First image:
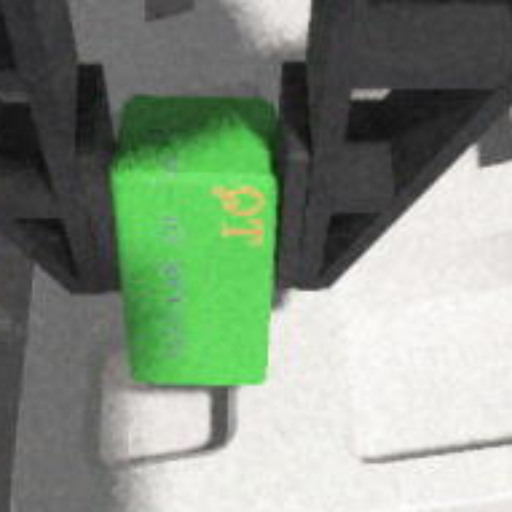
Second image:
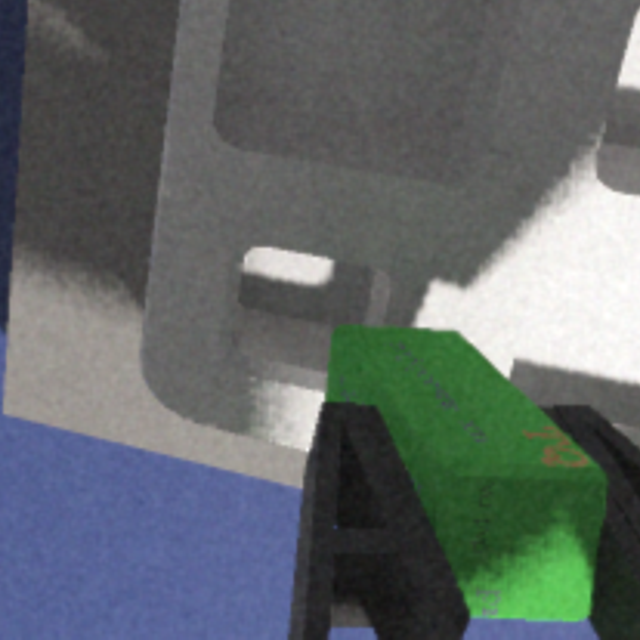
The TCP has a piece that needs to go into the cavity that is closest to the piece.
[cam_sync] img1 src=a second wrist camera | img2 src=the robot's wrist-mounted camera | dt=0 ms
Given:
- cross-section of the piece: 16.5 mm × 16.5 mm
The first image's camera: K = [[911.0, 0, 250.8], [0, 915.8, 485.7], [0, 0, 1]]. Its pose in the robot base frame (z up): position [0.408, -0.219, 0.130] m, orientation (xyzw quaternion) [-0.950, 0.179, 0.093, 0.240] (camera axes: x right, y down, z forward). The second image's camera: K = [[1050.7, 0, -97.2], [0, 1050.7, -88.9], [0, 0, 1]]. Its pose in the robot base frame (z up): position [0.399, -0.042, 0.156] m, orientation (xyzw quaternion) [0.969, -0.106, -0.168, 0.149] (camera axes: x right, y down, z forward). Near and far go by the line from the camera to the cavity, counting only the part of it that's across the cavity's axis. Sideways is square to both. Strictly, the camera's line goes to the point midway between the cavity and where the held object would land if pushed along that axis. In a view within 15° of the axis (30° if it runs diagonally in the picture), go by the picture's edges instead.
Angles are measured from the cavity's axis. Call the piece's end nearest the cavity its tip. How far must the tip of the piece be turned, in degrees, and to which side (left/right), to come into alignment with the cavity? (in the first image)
21 degrees, right

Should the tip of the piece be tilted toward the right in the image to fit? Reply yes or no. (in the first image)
yes

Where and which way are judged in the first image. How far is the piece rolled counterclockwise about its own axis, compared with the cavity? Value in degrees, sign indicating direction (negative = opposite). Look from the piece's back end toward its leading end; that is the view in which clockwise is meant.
0

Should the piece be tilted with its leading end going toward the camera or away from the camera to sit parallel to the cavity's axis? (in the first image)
away

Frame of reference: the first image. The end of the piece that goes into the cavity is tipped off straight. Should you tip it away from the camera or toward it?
away

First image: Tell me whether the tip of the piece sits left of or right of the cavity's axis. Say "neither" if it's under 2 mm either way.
right

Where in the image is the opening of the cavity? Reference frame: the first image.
[159, 391]

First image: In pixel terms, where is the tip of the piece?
[200, 343]

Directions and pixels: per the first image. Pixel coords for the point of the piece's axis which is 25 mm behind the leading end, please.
[197, 161]

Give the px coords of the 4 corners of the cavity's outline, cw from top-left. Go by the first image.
[99, 346], [223, 323], [224, 440], [92, 461]

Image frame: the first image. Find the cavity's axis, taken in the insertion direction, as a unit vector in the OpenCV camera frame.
[0.26, 0.42, 0.87]

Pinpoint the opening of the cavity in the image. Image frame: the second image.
[309, 322]

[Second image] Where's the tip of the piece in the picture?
[388, 386]

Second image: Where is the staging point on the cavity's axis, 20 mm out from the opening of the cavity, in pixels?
[318, 437]

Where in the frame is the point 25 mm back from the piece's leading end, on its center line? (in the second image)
[503, 525]

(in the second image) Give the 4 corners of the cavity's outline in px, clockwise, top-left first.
[246, 251], [396, 280], [371, 392], [229, 360]

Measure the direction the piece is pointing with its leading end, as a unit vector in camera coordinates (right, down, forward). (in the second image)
[-0.01, -0.12, 0.99]

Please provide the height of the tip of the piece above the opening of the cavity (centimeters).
0.9 cm

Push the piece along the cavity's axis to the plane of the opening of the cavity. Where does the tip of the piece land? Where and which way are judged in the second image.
[380, 337]

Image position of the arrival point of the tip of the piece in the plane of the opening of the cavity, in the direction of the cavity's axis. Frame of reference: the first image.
[221, 380]

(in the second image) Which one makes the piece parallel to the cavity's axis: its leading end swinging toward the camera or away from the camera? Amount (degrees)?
toward, 10 degrees
